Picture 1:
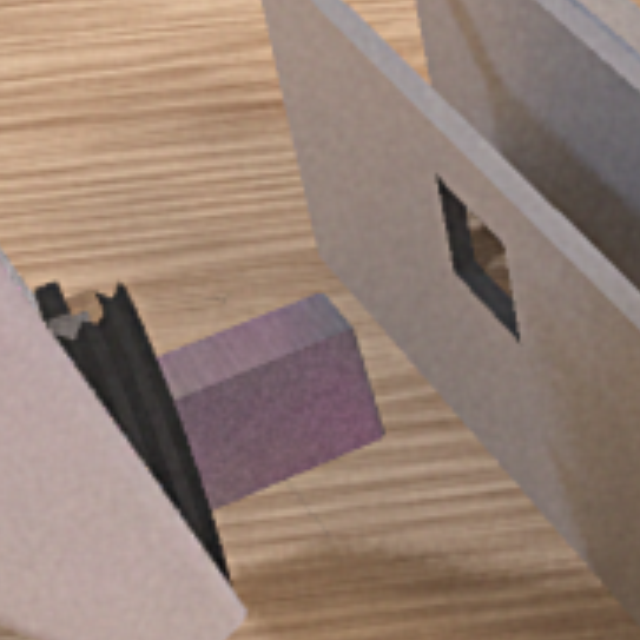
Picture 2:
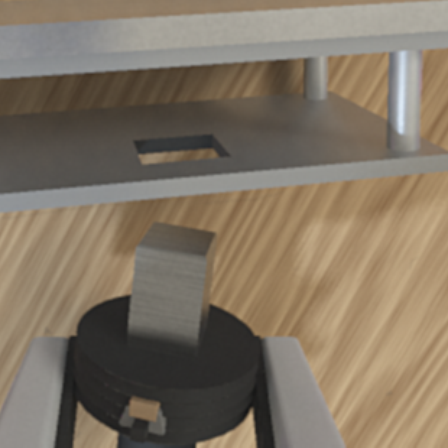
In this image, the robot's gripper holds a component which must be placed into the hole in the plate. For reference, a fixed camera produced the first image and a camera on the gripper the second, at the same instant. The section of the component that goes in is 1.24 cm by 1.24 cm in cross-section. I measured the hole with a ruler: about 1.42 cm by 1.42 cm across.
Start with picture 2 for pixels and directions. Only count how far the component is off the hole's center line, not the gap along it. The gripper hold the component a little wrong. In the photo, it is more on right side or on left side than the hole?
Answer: Left side

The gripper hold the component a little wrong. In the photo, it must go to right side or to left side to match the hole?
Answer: Right side

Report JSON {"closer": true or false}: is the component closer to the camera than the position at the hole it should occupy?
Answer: {"closer": false}

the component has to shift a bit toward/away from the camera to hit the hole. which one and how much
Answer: toward, 5 mm

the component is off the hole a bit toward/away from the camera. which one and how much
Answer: away, 5 mm

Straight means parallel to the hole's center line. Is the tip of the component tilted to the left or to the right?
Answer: The tip is tilted to the right.
